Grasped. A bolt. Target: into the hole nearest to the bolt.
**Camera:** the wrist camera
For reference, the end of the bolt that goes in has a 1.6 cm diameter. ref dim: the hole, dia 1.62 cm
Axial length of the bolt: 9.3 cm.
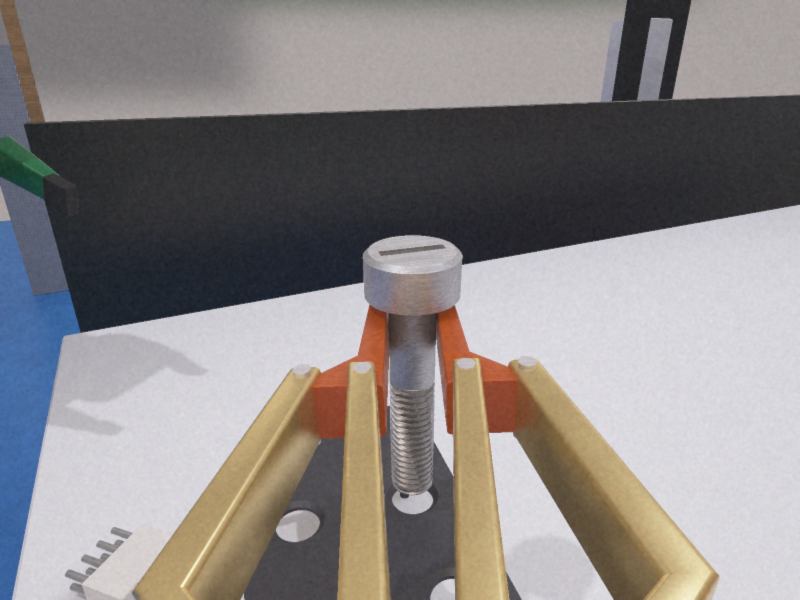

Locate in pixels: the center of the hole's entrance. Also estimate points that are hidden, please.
[412, 495]
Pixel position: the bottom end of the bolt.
[412, 480]
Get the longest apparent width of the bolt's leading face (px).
38 px
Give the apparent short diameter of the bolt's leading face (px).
28 px
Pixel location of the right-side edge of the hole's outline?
[433, 495]
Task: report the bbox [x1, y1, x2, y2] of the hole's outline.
[392, 480, 433, 510]
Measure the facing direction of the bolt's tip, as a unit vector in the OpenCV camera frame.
[0.01, 0.90, 0.43]
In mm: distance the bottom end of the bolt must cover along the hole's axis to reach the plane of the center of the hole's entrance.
9.4 mm
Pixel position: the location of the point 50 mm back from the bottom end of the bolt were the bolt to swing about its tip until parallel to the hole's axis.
[413, 367]
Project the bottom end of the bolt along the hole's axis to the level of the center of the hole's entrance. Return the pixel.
[411, 499]
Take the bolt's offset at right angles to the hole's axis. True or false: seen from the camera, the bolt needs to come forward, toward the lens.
False
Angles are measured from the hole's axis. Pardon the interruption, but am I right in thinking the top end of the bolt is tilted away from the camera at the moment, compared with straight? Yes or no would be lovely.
No
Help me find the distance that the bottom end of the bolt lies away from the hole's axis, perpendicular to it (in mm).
2.4 mm
